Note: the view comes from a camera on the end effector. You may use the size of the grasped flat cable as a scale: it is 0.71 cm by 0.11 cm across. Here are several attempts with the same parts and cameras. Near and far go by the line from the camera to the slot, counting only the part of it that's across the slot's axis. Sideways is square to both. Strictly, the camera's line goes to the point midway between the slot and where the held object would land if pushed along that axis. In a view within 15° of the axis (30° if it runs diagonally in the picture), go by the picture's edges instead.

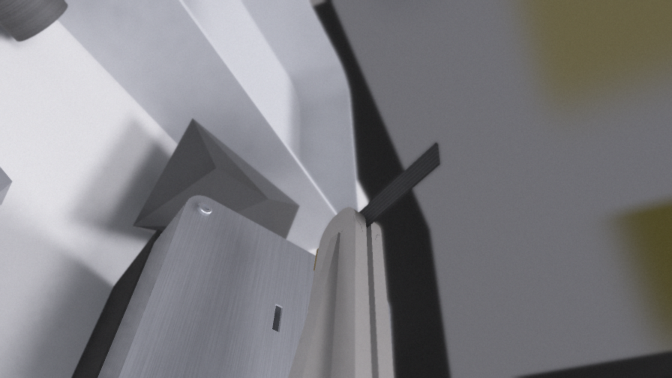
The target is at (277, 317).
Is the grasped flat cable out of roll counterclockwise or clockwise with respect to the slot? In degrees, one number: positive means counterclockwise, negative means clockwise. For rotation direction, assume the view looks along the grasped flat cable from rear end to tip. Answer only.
-1

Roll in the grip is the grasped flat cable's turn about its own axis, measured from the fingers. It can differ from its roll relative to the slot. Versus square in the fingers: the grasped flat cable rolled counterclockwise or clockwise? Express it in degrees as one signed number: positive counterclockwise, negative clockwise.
0

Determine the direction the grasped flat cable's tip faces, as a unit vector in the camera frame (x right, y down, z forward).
[-0.58, 0.57, 0.59]

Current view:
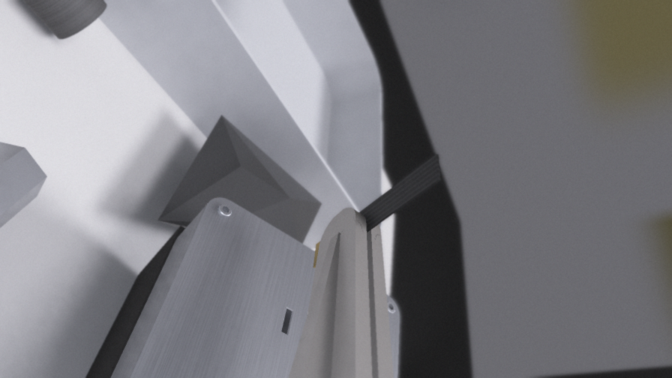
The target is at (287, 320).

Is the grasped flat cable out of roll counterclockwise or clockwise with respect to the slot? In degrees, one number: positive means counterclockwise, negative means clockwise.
7

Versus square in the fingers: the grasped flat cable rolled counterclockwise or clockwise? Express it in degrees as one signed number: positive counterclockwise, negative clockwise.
6

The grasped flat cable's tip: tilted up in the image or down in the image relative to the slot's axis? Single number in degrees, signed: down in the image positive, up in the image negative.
-2

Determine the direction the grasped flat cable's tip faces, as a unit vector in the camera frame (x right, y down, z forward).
[-0.57, 0.48, 0.66]
